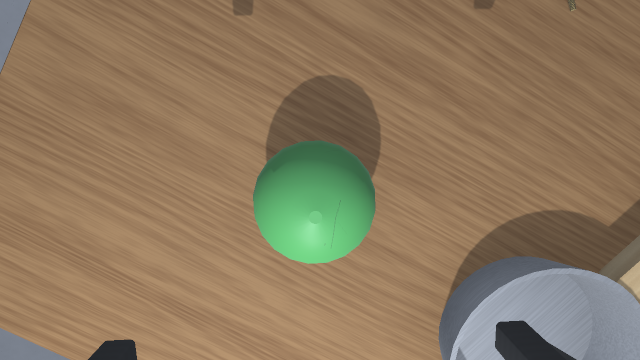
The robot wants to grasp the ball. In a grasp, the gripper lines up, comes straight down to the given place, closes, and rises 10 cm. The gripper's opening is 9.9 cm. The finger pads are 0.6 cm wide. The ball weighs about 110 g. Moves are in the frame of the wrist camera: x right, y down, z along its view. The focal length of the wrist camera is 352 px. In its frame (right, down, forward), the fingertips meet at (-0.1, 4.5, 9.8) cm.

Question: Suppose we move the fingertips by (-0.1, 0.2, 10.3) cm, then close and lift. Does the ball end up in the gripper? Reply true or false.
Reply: false

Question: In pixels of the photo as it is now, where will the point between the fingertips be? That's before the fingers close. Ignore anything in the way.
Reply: (317, 263)

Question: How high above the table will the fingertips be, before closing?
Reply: 4.3 cm

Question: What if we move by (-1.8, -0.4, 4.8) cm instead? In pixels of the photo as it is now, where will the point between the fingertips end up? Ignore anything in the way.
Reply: (275, 279)

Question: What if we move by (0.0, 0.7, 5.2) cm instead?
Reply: (318, 302)

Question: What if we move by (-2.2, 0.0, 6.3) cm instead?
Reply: (271, 279)

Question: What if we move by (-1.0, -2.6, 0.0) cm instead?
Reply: (280, 250)

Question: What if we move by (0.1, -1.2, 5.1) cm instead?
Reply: (321, 260)

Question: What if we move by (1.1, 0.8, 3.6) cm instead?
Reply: (347, 319)

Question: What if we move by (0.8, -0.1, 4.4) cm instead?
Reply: (338, 290)
